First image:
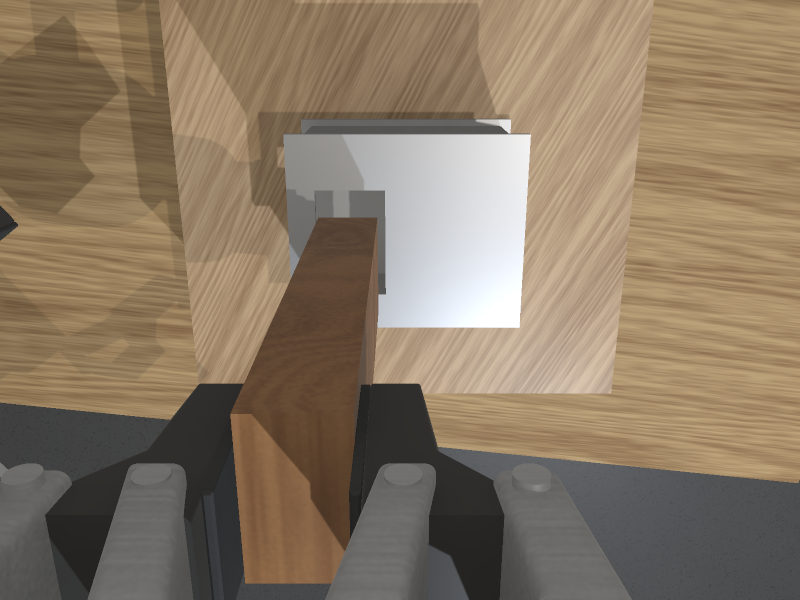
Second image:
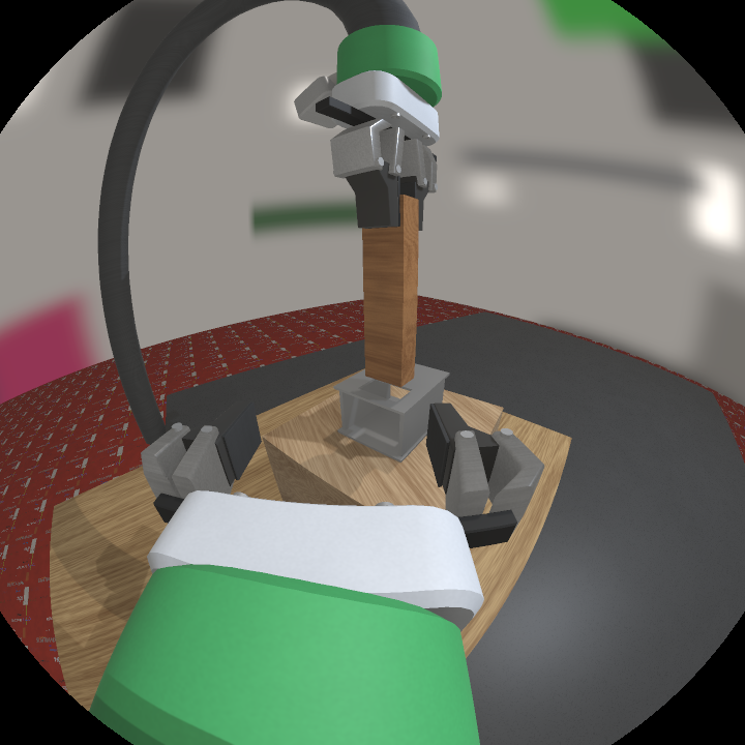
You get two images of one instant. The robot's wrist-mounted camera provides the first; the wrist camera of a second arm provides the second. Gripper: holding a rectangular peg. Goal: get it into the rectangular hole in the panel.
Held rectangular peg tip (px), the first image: (349, 265)
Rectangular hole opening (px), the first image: (350, 243)
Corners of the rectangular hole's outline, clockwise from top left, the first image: (314, 190), (385, 190), (385, 294), (318, 294)
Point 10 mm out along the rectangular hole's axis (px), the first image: (348, 253)
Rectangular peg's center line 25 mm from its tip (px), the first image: (342, 295)
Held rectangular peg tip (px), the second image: (389, 377)
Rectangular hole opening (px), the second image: (385, 388)
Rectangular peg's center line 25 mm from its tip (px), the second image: (390, 340)
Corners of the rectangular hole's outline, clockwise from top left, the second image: (357, 388), (375, 377), (412, 389), (396, 402)
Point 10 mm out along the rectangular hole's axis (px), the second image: (385, 375)
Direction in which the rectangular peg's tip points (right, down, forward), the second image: [0.01, 0.91, 0.42]
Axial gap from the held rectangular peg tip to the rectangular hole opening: 10.1 mm
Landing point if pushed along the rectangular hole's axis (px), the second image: (389, 390)
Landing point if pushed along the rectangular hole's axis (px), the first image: (351, 255)
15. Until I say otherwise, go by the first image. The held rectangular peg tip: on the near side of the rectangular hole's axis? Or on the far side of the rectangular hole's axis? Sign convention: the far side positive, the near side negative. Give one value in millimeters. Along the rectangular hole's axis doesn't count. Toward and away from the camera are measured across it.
+3.5
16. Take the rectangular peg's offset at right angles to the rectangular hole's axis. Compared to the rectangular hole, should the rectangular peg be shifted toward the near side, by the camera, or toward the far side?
Toward the near side, 3.5 mm.
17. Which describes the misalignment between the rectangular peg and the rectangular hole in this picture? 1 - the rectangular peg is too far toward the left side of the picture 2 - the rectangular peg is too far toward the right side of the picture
2
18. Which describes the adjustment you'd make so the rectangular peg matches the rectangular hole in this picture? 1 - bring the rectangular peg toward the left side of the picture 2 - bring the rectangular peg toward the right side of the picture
1
